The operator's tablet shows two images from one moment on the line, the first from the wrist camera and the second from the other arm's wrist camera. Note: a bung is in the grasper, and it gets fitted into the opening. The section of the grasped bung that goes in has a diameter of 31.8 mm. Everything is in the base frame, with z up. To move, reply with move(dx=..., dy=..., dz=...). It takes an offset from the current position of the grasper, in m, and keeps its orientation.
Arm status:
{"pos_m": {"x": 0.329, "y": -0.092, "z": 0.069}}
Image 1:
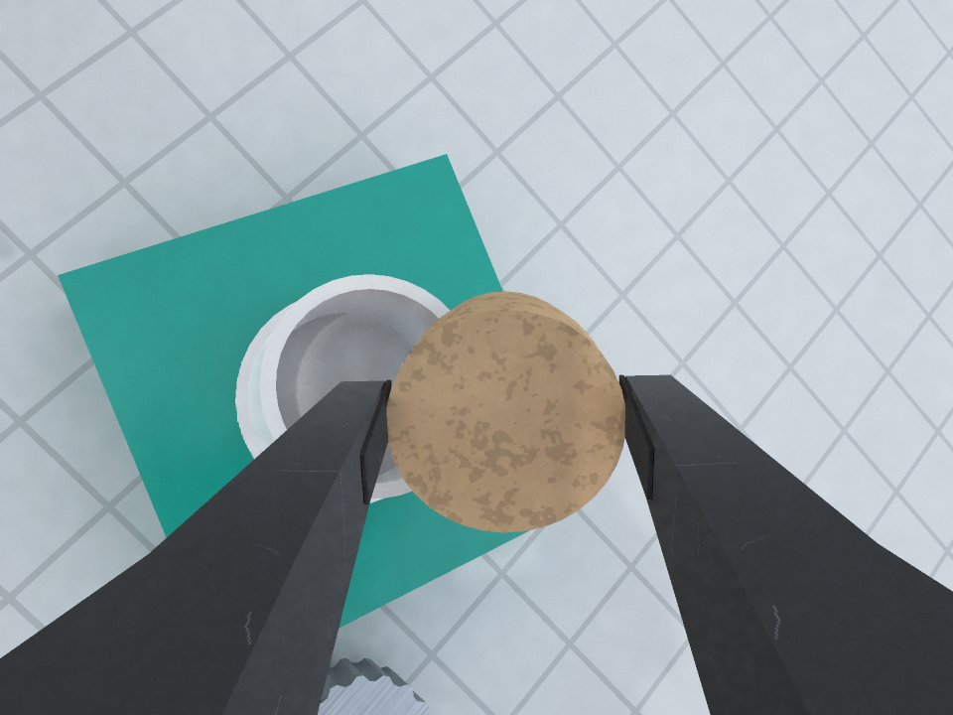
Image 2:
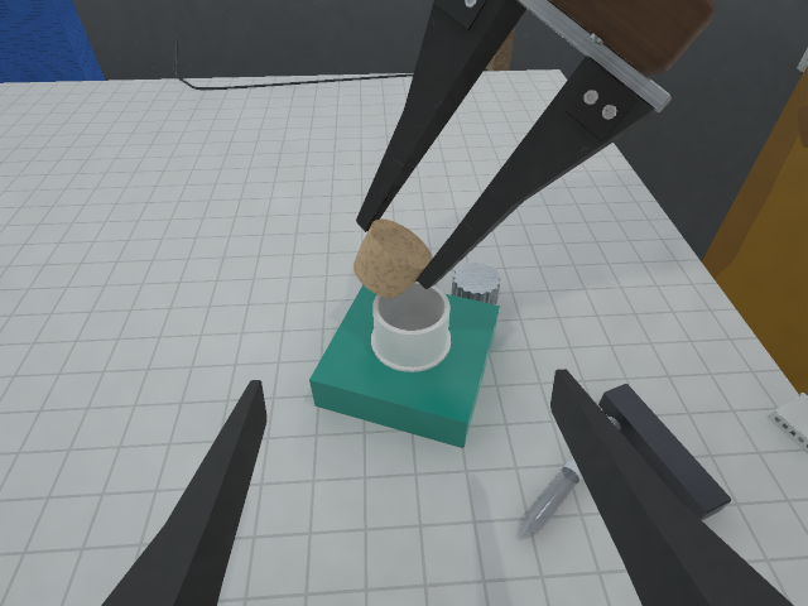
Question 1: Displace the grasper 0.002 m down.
move(dx=0.000, dy=0.000, dz=-0.002)
